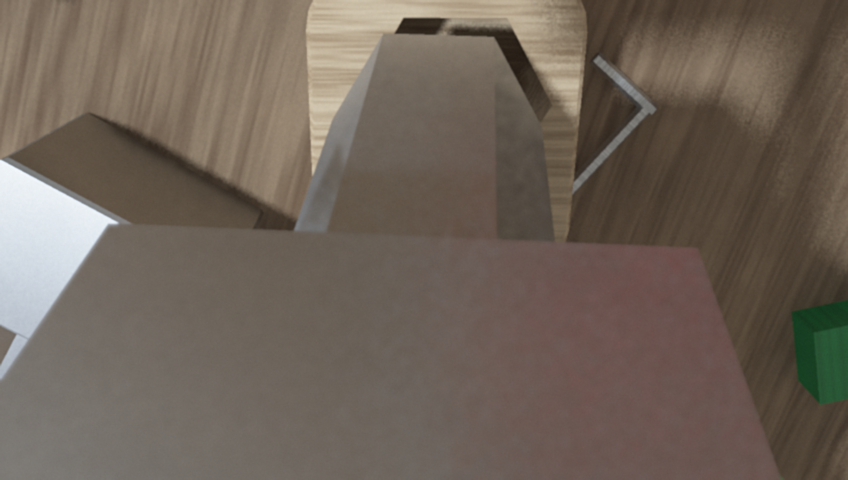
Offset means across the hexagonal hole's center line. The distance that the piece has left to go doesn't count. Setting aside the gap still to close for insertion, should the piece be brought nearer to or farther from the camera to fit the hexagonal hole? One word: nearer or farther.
farther

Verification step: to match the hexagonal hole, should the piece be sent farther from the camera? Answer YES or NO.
YES

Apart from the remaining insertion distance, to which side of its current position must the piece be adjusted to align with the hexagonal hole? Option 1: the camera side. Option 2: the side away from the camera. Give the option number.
2

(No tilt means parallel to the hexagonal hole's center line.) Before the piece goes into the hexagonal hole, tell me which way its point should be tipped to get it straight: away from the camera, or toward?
Away

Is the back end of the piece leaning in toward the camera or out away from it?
away

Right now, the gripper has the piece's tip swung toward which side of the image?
Right

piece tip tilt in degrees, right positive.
6

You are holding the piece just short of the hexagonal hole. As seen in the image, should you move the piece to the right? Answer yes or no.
Yes
